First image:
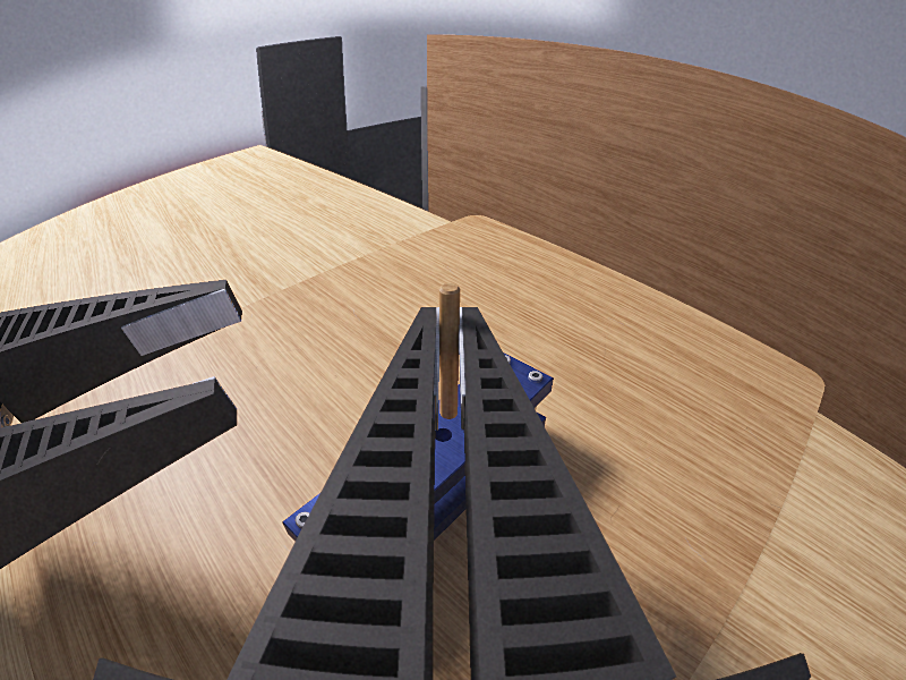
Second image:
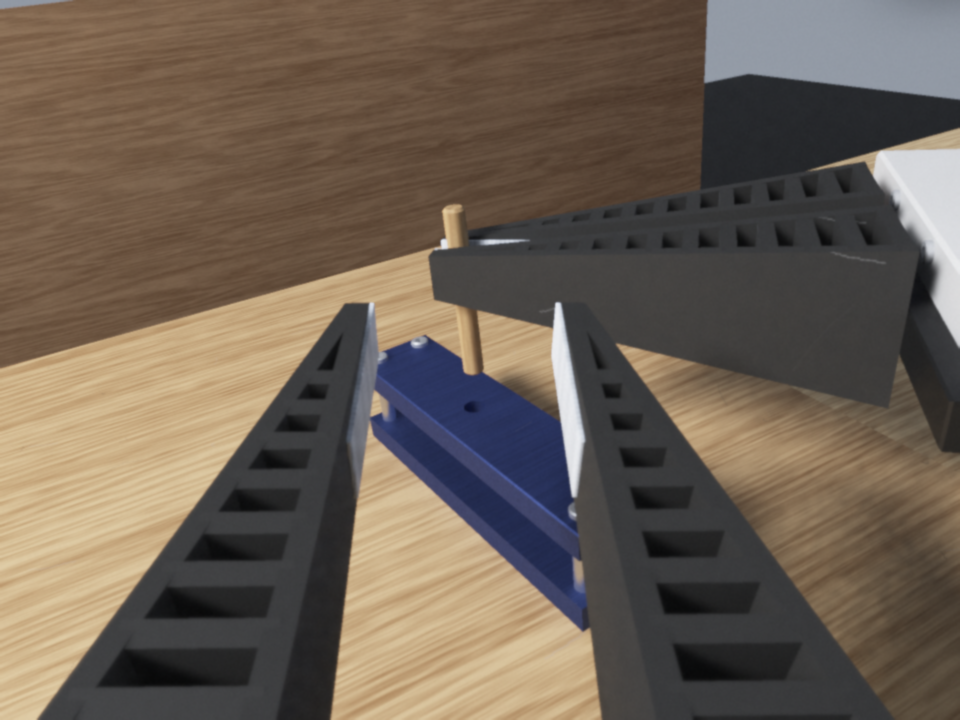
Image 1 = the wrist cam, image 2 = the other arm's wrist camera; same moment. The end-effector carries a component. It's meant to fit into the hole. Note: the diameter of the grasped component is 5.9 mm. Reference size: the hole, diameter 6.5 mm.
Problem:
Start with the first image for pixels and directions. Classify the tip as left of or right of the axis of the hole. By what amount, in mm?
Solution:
2.1 mm right
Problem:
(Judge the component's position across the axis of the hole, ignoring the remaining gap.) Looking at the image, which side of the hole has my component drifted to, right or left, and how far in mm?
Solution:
Right, 2.1 mm
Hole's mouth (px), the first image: (442, 434)
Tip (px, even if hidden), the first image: (448, 414)
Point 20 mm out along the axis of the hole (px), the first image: (442, 393)
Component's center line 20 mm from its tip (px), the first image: (449, 369)
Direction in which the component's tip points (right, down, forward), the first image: [-0.02, 0.80, 0.60]
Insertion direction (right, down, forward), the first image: [-0.01, 0.79, 0.61]
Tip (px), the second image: (474, 371)
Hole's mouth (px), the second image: (474, 406)
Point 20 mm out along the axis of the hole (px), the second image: (467, 347)
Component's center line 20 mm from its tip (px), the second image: (466, 309)
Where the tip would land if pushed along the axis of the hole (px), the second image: (477, 402)
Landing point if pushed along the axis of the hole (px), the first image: (448, 435)
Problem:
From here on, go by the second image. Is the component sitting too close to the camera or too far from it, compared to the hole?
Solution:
Too far
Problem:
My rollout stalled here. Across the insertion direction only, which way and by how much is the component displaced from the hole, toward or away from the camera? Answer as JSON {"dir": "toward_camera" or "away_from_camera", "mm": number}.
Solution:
{"dir": "away_from_camera", "mm": 1.9}
